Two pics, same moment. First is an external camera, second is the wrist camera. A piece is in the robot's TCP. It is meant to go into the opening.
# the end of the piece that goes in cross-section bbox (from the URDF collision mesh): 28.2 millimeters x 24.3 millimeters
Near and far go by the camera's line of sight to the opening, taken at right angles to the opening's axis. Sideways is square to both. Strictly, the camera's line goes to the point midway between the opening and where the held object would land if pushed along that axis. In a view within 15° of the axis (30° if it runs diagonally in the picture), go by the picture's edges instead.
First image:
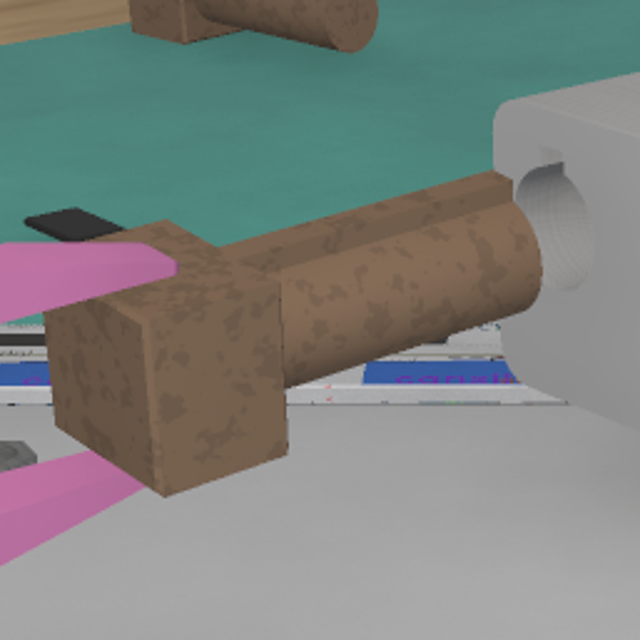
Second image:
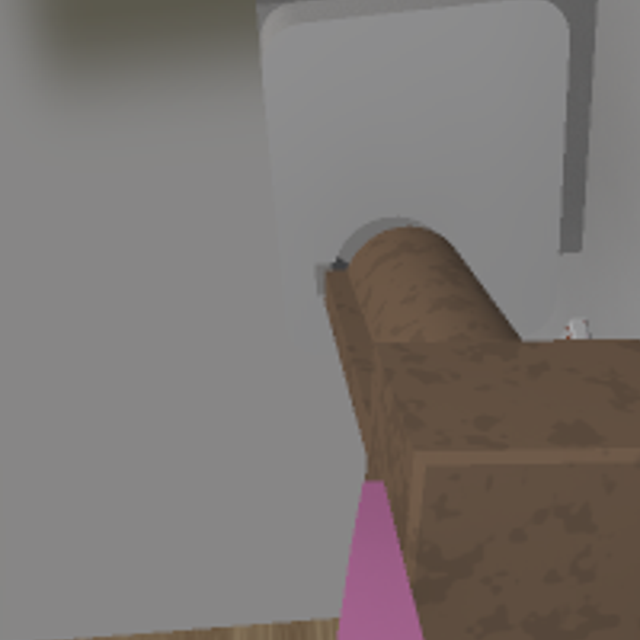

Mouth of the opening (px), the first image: (553, 229)
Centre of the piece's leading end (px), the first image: (502, 252)
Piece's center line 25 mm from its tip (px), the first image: (402, 283)
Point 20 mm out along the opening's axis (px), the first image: (477, 249)
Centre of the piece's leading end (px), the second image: (404, 285)
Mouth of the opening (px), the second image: (391, 272)
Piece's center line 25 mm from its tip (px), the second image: (429, 335)
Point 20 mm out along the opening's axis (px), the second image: (404, 307)
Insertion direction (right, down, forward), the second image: [0.00, -0.46, 0.89]
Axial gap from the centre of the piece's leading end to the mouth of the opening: 16.4 mm
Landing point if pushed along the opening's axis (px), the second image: (393, 258)
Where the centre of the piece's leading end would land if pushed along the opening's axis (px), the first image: (564, 235)
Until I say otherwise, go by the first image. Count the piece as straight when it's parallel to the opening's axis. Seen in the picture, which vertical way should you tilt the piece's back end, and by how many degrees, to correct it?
Up, 2°
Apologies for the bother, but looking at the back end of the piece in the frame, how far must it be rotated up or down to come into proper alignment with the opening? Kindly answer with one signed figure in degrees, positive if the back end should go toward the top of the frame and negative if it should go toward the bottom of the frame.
+2°
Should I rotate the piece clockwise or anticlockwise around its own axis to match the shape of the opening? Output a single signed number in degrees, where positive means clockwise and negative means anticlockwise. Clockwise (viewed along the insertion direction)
-6
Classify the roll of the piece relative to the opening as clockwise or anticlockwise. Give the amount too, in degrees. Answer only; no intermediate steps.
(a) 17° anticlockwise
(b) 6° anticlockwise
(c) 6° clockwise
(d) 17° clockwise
c
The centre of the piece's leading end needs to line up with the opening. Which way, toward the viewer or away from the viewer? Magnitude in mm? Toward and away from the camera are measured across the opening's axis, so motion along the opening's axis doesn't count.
2.9 mm away
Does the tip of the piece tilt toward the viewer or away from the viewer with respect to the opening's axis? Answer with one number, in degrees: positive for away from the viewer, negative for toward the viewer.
-1
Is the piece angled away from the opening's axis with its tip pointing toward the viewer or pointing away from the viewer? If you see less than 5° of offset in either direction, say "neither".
neither
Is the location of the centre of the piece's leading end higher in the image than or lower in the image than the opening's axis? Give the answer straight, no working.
Lower
